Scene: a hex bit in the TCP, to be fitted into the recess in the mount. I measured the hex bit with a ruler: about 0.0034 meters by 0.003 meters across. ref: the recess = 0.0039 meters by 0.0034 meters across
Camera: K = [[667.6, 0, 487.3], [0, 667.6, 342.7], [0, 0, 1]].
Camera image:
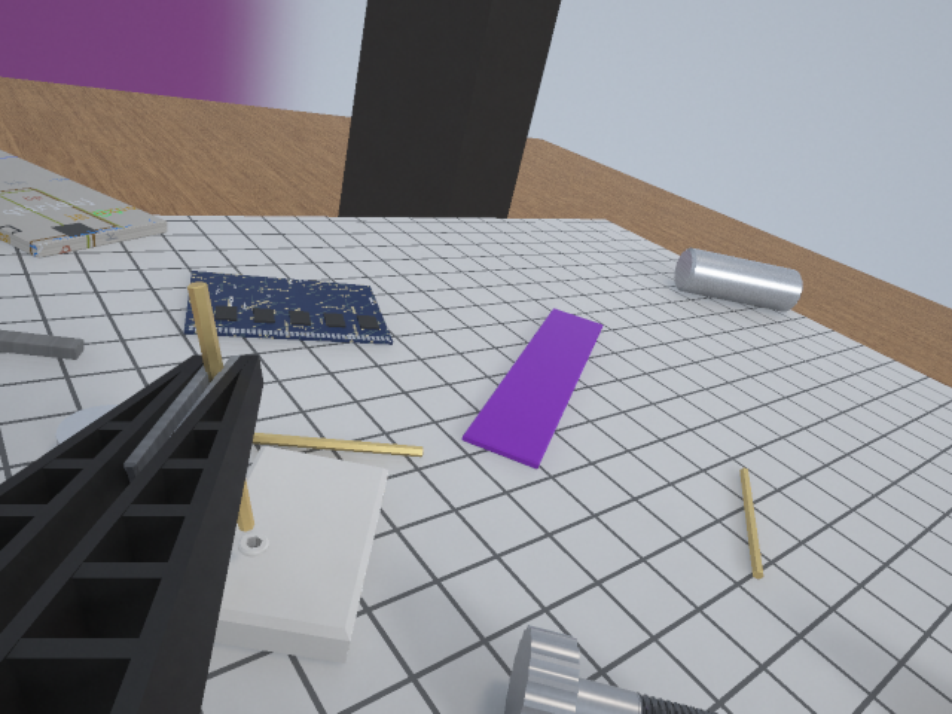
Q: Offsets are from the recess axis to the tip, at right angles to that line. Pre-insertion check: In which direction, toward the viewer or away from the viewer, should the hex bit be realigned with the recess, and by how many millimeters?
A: Away from the viewer, 3 mm

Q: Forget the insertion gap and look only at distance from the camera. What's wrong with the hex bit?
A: Too close to the camera.

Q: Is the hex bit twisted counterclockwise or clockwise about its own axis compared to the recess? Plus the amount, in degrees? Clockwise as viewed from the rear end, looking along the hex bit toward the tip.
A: Unclear from this view: somewhere between 13° clockwise and 19° counterclockwise. I'd look again from closer, or from another side.

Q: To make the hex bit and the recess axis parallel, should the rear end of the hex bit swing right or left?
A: right

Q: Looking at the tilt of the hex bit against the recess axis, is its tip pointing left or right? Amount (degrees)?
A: 13° right
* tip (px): [247, 527]
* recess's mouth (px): [253, 542]
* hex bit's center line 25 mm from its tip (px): [227, 432]
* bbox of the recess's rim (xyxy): [245, 536, 262, 547]
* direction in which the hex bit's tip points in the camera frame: [0.00, 0.90, 0.44]
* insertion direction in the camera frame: [-0.23, 0.88, 0.43]
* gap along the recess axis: 0.7 cm
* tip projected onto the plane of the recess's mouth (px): [244, 552]
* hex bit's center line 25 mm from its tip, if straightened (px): [255, 434]
